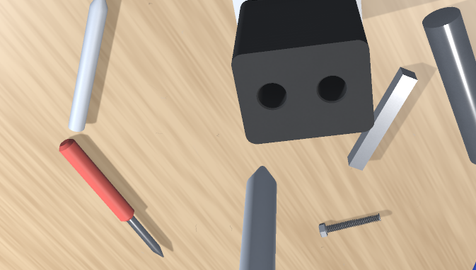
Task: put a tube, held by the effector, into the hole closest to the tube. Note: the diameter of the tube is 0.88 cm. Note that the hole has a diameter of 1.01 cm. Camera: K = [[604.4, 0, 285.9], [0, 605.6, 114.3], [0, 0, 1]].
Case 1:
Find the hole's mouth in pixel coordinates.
[272, 96]
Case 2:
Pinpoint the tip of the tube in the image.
[262, 168]
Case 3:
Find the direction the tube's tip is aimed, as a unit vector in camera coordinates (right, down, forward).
[0.00, -0.53, 0.85]
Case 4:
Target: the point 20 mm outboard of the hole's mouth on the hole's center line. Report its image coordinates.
[271, 127]
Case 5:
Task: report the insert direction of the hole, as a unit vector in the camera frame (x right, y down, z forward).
[0.00, -0.53, 0.85]
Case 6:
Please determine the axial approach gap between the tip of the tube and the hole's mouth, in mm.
38.1
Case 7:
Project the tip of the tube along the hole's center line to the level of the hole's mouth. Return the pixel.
[265, 103]
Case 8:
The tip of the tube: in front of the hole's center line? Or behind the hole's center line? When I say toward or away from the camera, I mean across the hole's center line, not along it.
behind
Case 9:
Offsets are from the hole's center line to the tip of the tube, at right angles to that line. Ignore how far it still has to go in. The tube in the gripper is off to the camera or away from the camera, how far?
Away from the camera, 3.0 mm.
